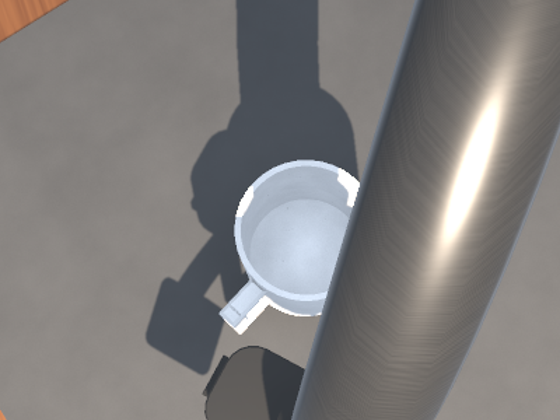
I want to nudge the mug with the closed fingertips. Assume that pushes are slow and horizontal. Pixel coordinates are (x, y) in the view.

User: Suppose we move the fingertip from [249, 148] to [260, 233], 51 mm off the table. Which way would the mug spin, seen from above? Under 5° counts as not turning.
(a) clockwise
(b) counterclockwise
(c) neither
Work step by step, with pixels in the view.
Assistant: In the view, it goes mostly down.
The center of mass is at [299, 252].
The push's line passes left of the center of mass.
Pushing down, left of the center of mass, turns it counterclockwise.
Answer: b
